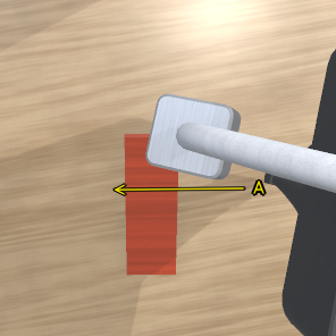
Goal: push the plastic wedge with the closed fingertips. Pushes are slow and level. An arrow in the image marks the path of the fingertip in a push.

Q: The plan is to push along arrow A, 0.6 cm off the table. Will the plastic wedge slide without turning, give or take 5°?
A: No.
